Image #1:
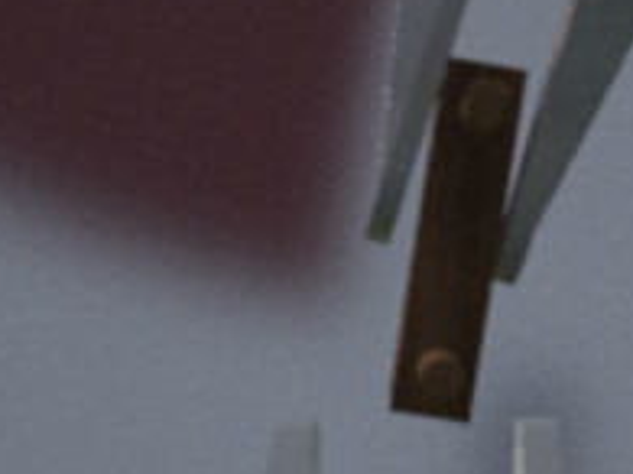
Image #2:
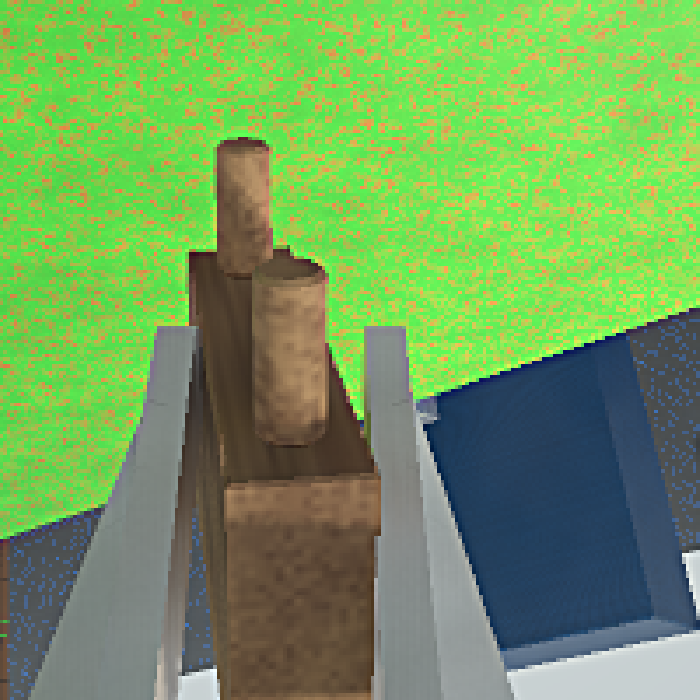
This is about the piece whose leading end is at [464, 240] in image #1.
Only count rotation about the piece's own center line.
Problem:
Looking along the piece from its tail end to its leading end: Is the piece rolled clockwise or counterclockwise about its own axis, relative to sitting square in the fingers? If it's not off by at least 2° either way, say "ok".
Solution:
Clockwise
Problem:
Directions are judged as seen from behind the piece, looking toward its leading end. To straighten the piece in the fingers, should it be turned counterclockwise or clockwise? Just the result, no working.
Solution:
Counterclockwise
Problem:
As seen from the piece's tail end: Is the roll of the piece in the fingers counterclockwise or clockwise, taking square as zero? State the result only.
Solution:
Clockwise
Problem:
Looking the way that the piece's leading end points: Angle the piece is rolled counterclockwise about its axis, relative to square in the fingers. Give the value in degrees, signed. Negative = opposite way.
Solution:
-9
